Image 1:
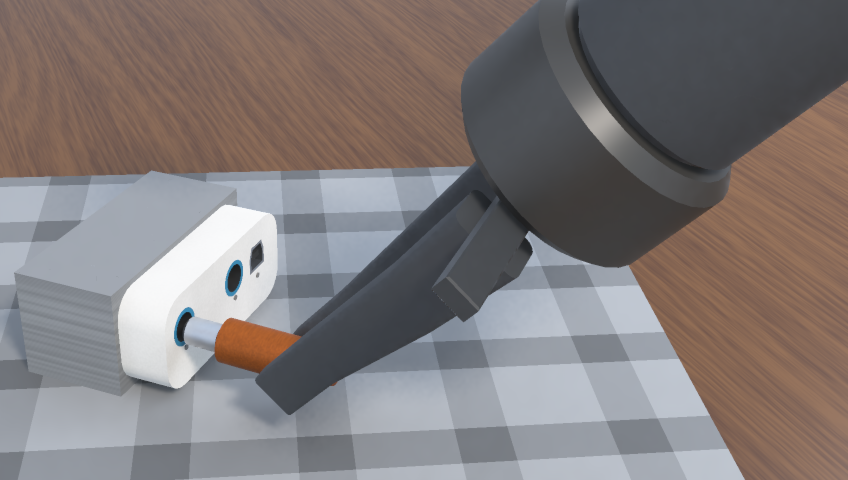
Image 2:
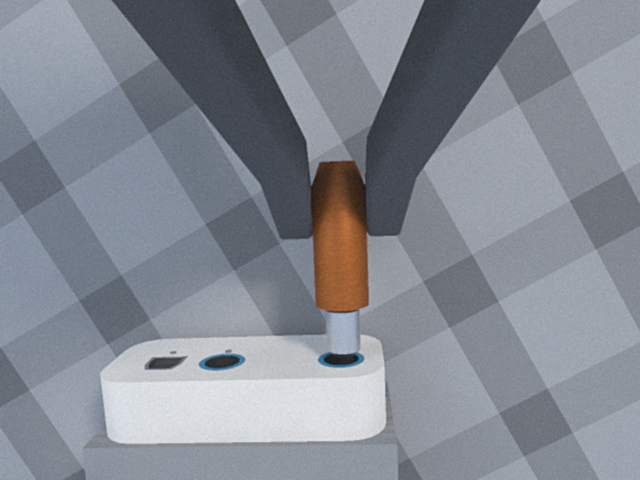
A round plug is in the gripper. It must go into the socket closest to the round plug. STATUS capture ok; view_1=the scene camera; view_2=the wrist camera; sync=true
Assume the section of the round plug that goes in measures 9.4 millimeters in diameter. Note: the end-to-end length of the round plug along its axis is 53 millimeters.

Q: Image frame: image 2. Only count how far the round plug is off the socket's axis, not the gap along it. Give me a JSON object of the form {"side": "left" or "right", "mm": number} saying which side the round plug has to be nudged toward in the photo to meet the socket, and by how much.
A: {"side": "left", "mm": 0.9}
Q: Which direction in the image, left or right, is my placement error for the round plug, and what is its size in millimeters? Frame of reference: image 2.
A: Right, 0.9 mm
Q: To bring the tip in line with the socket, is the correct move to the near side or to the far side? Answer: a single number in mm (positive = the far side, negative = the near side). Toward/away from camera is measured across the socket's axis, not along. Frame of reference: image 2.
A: 0.0
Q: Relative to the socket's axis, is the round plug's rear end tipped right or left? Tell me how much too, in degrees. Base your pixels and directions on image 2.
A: 0°
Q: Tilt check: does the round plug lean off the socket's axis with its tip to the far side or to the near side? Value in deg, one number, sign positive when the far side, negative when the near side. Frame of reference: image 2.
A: -1
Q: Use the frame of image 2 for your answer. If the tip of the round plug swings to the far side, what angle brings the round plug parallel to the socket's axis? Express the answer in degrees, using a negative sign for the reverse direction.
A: +1
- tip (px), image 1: [187, 329]
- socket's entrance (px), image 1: [184, 326]
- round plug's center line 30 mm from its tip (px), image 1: [270, 352]
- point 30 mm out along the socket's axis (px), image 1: [267, 347]
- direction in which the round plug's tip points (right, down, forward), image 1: [-0.93, -0.22, 0.28]
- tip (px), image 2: [344, 353]
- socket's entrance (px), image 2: [341, 358]
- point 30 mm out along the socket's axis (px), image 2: [336, 253]
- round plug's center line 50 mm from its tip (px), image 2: [337, 172]
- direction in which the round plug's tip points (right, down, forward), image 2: [0.04, 0.99, 0.12]
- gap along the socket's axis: 1.7 mm
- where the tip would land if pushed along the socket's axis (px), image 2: [344, 358]
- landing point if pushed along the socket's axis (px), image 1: [183, 328]
